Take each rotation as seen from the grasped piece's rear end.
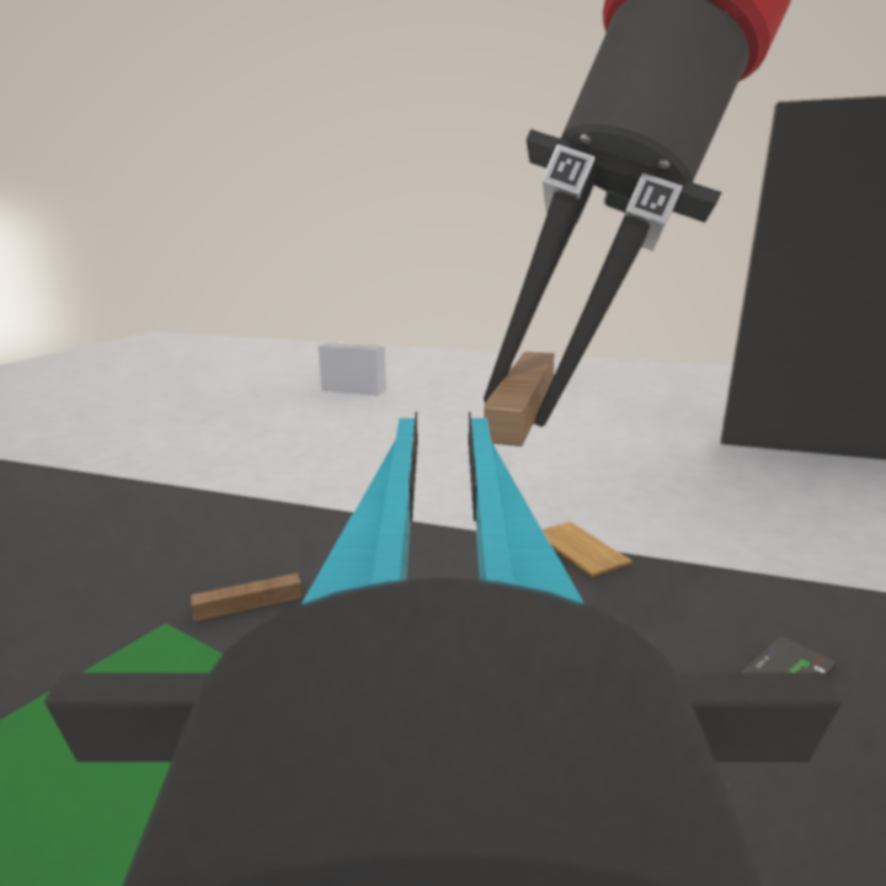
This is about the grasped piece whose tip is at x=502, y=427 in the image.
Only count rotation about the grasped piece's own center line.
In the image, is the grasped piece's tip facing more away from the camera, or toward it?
toward

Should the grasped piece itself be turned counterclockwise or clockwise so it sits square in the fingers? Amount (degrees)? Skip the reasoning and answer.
counterclockwise, 18°

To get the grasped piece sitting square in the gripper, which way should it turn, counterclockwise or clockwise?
counterclockwise
